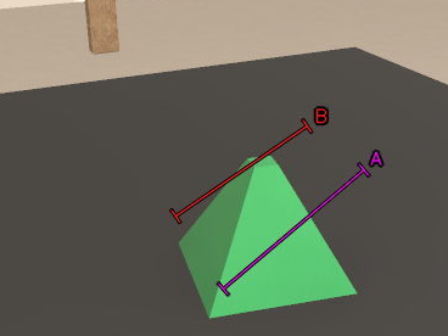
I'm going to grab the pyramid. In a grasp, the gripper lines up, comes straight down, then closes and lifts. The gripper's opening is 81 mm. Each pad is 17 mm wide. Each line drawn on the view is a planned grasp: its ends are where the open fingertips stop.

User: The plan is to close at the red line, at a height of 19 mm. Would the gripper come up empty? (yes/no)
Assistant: yes
